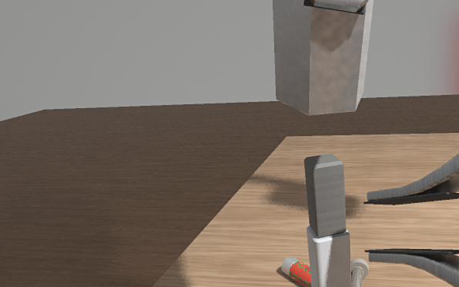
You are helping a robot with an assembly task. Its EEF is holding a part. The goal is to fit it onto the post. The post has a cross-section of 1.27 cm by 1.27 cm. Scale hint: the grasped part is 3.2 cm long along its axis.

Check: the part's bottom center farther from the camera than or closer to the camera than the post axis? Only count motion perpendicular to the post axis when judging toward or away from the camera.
Closer
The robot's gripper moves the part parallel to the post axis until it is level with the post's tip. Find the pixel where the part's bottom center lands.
(325, 167)
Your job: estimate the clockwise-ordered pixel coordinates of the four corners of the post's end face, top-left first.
(306, 157), (331, 153), (340, 160), (313, 165)
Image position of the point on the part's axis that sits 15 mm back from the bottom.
(322, 49)
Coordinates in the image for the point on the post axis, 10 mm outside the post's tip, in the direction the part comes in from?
(321, 133)
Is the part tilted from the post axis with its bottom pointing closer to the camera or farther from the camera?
Farther
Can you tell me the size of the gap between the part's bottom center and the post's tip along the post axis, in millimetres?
25
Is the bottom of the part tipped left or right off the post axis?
Left
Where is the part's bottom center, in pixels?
(320, 96)
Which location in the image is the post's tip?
(323, 158)
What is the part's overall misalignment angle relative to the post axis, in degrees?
15
